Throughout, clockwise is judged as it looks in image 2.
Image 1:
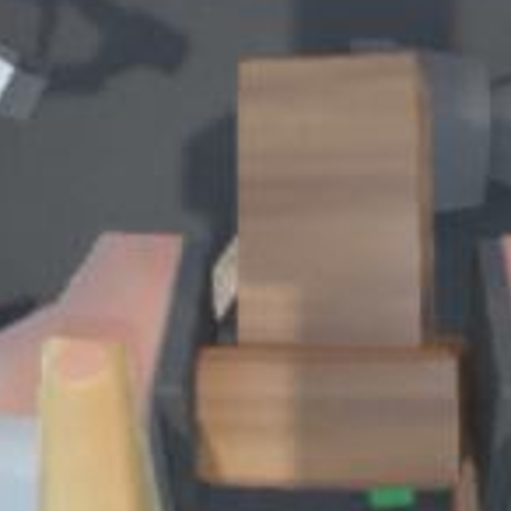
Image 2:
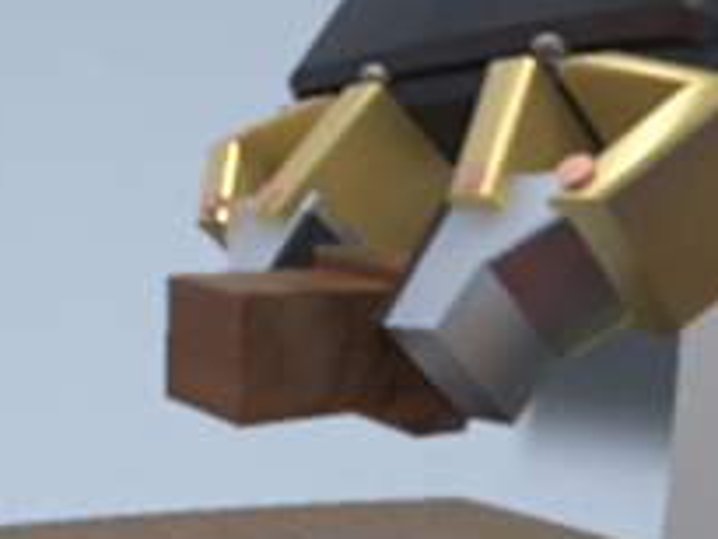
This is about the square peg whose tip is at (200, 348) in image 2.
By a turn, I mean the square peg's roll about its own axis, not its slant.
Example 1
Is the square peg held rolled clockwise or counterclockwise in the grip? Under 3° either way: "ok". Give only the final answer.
Clockwise
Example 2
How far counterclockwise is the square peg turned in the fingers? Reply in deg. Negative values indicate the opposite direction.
-9
